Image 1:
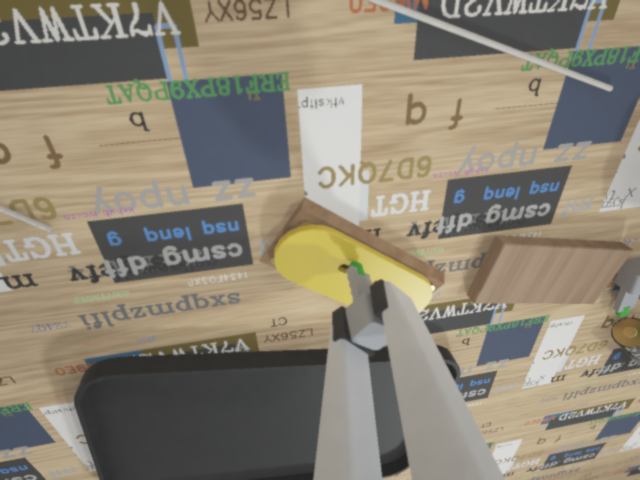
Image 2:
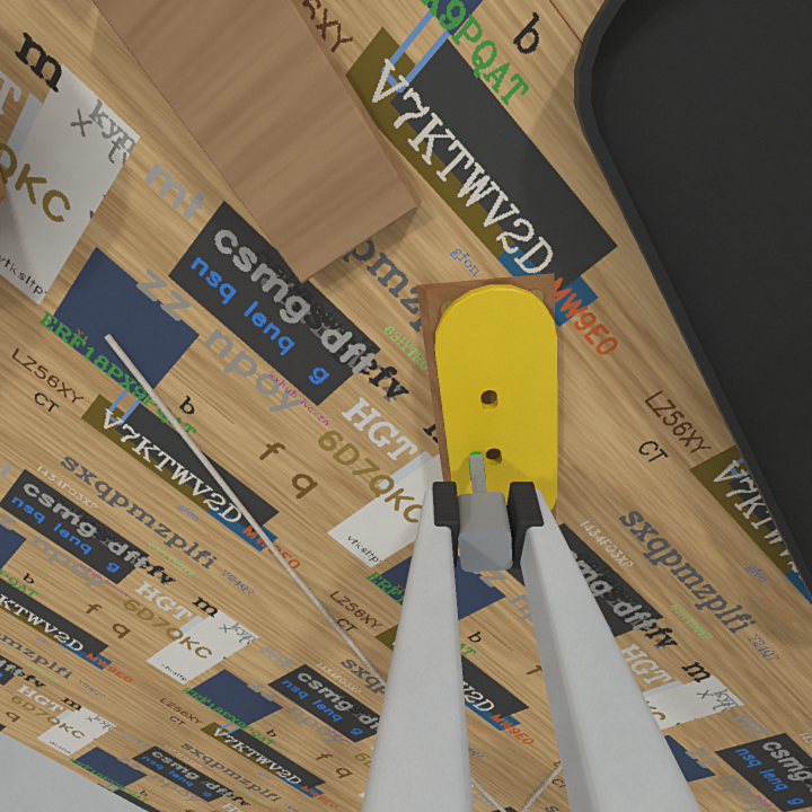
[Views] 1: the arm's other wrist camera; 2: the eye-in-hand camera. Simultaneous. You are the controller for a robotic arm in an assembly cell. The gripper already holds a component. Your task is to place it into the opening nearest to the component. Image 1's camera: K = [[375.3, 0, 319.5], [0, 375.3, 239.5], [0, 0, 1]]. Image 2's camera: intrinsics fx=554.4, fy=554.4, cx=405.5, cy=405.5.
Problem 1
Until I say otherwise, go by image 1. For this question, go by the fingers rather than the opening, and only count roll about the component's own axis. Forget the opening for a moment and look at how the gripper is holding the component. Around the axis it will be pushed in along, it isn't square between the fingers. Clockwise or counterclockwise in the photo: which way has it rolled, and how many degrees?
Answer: counterclockwise, 7 degrees
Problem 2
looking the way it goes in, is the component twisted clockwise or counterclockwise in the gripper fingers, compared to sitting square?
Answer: counterclockwise
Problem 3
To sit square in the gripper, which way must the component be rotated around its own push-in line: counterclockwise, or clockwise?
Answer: It must be rotated clockwise, by 7 degrees.
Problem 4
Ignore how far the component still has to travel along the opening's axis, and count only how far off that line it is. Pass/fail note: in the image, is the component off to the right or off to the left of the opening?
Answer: Off to the right
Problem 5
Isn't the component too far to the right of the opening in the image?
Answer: Yes
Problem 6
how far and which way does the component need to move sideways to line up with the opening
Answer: 5 mm left
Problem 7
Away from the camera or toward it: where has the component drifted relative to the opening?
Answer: Toward it
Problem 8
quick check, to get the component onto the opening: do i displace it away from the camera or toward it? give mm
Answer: away from the camera, 3 mm
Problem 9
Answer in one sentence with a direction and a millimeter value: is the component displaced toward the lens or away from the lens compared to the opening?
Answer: It is displaced 3 mm toward the lens.
